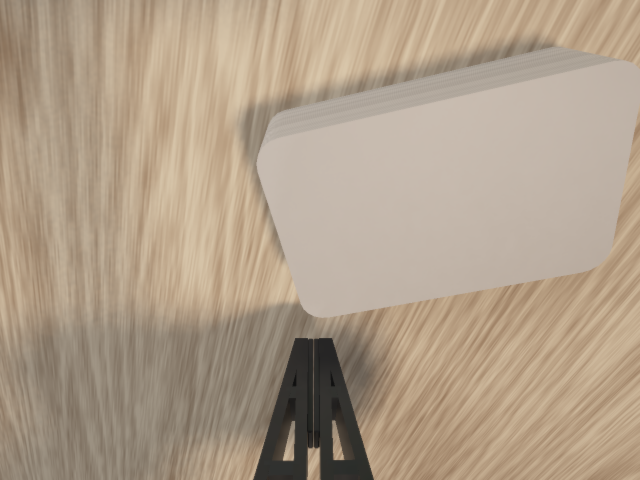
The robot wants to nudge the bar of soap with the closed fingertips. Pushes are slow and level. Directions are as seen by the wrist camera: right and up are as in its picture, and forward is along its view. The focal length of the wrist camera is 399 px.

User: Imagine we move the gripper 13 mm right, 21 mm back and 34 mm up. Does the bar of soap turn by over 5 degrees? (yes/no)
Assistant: yes
